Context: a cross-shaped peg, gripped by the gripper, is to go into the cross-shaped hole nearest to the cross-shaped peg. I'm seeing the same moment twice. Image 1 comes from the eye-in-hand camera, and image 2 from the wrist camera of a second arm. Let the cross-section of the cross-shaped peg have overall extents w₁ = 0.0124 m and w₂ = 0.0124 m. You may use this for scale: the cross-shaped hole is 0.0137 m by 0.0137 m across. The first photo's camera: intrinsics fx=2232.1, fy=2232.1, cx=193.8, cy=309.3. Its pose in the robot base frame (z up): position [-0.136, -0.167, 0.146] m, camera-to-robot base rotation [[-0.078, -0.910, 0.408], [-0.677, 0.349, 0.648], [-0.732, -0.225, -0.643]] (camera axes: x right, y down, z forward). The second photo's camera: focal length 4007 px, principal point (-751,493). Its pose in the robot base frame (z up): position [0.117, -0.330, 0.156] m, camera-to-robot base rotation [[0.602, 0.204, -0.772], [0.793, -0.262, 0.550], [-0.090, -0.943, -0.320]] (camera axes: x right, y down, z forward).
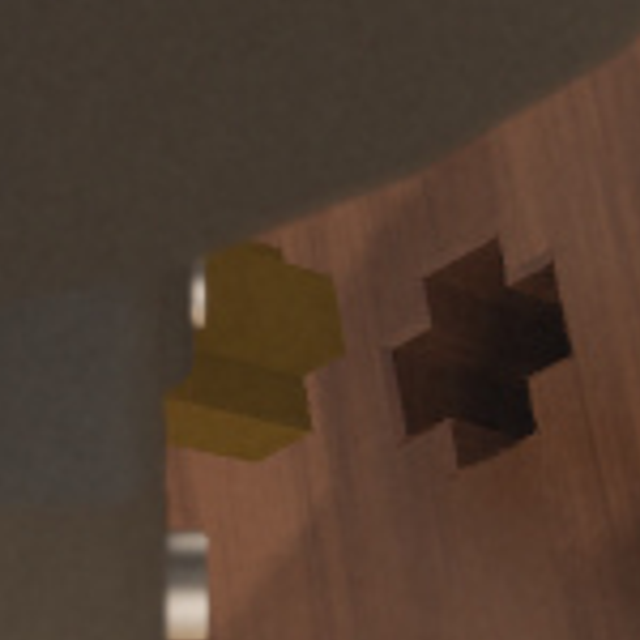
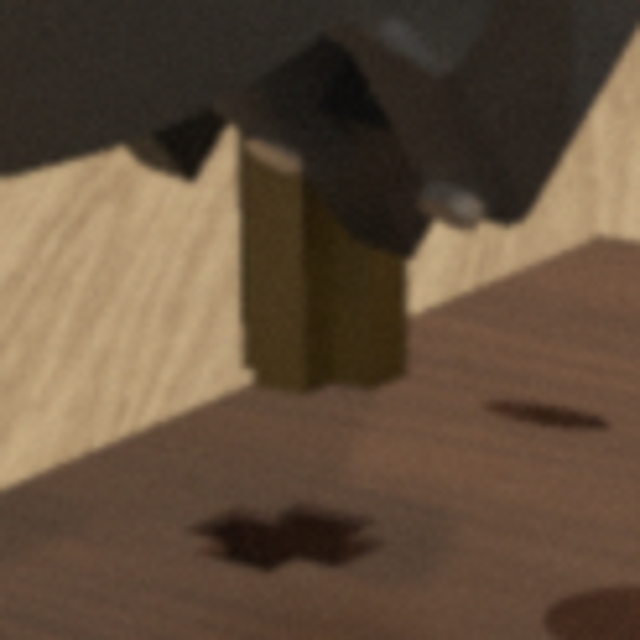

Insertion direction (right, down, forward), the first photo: [0.73, 0.23, 0.64]
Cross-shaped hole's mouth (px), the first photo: (471,350)
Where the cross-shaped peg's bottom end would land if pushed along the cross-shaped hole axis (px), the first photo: (402,395)
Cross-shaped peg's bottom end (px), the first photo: (268,355)
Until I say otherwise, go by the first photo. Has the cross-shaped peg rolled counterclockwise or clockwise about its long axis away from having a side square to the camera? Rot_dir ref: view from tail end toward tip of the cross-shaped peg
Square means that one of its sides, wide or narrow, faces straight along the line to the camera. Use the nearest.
Counterclockwise
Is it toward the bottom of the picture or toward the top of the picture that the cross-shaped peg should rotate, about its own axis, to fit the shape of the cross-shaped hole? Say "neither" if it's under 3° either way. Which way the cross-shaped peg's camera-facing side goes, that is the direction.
neither
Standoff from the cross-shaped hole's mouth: 12.2 mm
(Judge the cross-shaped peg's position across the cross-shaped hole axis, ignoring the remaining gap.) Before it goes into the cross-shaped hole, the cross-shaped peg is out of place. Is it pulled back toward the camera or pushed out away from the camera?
Pushed out
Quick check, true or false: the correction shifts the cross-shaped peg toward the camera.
True
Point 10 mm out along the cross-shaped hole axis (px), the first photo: (363,315)
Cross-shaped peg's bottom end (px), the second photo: (324,371)
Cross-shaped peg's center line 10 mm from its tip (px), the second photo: (322,252)
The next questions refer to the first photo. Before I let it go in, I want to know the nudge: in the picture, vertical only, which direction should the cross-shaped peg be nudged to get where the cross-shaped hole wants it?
Up
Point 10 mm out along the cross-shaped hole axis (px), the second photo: (285,419)
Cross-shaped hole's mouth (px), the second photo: (285,536)
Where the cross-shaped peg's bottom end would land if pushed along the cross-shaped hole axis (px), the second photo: (325,514)
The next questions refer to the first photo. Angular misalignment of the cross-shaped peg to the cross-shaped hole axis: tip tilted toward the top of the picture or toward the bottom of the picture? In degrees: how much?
Up, 1°
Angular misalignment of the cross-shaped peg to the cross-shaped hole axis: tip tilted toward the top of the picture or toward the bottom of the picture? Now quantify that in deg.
Up, 1°
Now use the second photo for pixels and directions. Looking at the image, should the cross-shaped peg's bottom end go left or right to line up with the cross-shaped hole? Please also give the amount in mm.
Left, 3.1 mm
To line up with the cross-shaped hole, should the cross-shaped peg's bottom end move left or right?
Left
